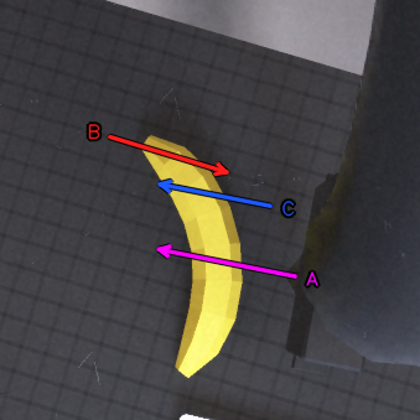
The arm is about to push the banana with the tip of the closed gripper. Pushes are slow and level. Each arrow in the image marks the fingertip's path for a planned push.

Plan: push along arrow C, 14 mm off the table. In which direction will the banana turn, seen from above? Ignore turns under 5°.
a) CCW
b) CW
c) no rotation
a
